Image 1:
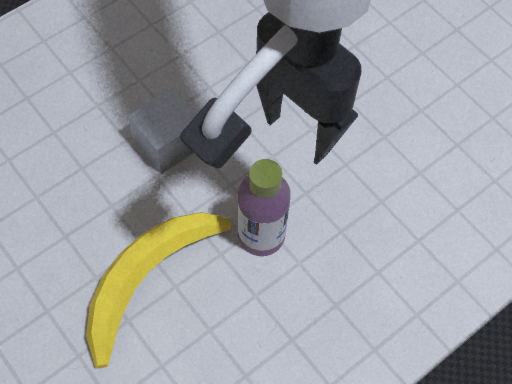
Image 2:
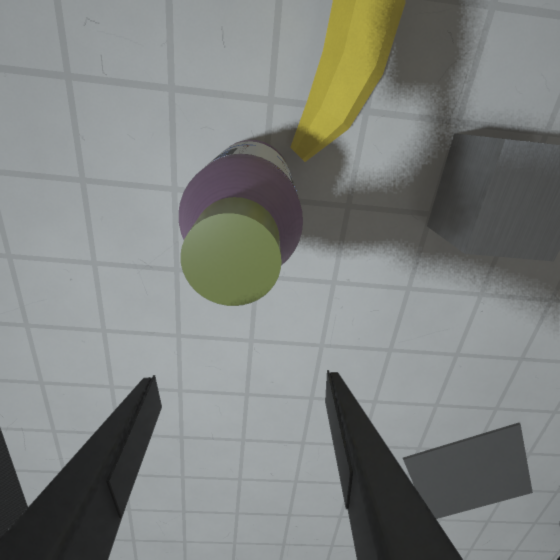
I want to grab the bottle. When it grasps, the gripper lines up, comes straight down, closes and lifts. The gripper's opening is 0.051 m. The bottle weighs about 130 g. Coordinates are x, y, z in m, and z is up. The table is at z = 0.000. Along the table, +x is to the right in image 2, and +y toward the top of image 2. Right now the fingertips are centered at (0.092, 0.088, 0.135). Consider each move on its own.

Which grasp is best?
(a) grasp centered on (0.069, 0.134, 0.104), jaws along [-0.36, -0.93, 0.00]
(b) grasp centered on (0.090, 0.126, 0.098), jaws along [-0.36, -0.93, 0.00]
(b)

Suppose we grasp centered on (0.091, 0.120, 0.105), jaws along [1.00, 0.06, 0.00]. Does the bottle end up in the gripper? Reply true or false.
true

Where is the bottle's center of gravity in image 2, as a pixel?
(246, 202)
